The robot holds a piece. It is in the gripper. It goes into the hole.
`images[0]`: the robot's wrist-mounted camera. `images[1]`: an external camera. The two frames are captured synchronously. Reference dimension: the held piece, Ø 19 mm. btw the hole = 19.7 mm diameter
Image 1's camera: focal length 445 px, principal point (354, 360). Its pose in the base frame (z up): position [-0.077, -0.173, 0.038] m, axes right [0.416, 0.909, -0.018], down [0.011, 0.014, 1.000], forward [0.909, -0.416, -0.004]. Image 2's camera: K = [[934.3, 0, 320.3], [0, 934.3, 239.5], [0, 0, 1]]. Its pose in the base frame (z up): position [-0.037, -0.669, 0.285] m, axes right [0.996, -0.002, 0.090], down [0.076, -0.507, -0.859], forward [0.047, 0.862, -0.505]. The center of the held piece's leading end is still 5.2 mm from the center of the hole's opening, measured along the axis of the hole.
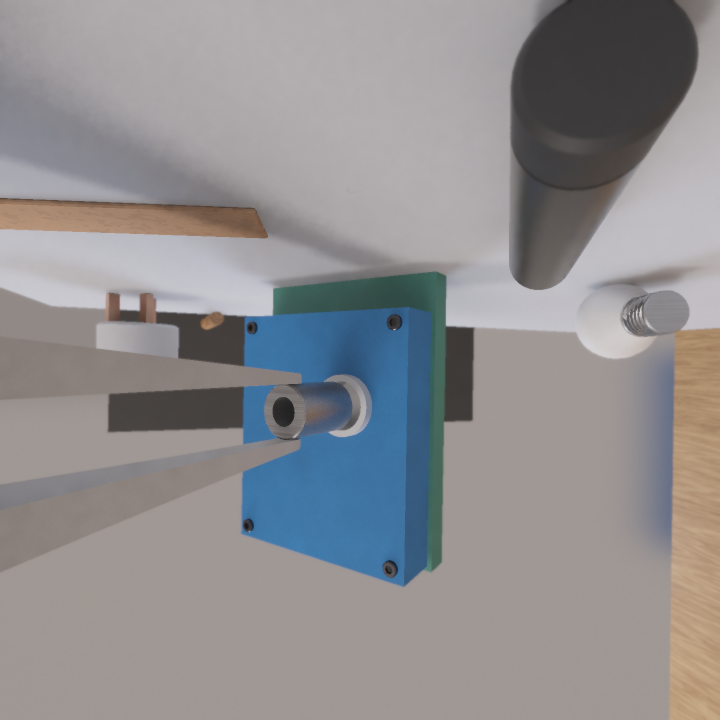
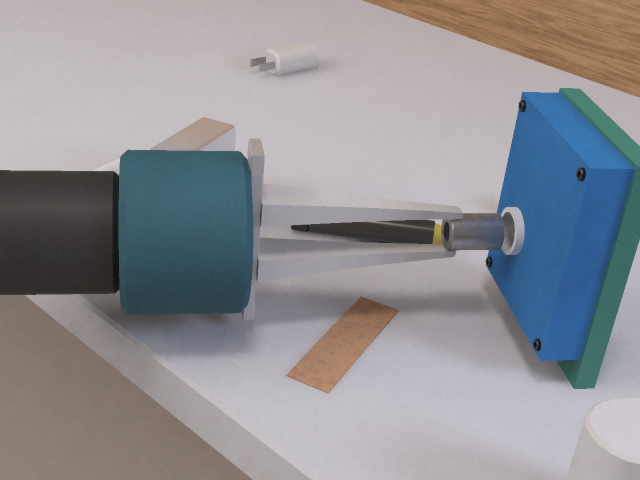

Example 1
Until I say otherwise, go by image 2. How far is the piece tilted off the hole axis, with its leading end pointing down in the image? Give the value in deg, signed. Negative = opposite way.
0
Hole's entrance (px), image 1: (339, 405)
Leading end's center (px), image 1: (332, 405)
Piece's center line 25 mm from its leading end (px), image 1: (288, 411)
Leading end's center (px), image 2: (497, 231)
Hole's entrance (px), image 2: (507, 230)
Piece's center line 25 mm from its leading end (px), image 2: (451, 231)
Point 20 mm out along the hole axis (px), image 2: (470, 231)
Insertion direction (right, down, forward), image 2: [0.98, 0.00, 0.18]
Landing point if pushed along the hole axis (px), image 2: (507, 231)
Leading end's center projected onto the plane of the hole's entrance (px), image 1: (339, 405)
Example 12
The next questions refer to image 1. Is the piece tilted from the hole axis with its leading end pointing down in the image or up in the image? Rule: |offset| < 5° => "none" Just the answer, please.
none
